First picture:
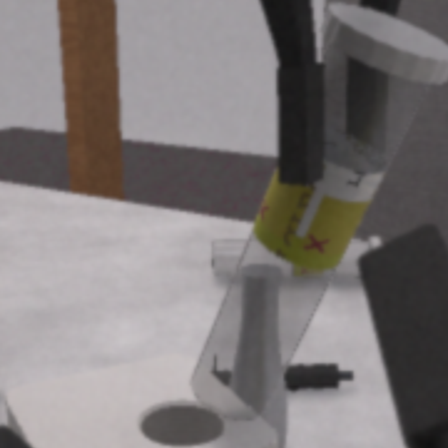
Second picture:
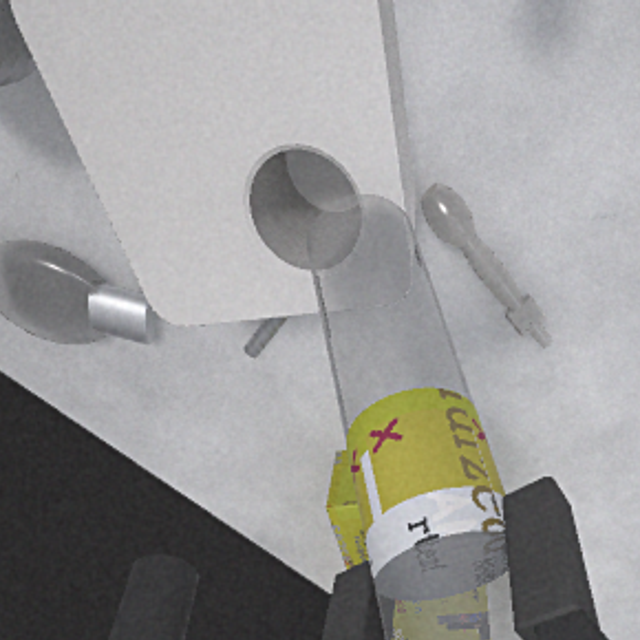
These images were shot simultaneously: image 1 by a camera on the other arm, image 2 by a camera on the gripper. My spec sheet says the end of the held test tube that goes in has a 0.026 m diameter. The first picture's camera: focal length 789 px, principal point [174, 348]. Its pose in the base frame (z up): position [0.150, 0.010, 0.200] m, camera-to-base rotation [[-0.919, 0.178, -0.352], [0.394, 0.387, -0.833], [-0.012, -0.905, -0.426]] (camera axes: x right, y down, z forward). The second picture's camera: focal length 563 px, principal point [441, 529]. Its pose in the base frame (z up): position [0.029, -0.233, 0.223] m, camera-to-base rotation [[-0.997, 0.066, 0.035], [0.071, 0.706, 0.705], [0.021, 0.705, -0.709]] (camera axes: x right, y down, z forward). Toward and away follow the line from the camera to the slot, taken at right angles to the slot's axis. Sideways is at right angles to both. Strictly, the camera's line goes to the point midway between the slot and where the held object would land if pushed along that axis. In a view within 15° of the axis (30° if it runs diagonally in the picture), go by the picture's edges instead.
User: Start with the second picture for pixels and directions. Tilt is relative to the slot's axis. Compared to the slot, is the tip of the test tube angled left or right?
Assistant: Left.

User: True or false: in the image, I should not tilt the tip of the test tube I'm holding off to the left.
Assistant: True

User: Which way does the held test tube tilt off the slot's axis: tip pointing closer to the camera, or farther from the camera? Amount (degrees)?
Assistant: Closer, 10°
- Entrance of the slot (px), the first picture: [182, 422]
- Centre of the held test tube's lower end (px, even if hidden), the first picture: [228, 394]
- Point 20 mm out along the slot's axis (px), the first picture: [182, 366]
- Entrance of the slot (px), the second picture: [305, 215]
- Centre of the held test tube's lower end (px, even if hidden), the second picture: [361, 245]
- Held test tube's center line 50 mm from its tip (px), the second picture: [404, 404]
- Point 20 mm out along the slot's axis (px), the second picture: [291, 243]
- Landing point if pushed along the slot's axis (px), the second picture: [364, 232]
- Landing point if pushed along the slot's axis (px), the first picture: [227, 420]

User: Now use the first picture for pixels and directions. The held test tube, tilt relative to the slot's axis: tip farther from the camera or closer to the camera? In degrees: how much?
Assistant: Farther, 12°

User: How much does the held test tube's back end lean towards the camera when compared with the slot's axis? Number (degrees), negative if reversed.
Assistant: 12
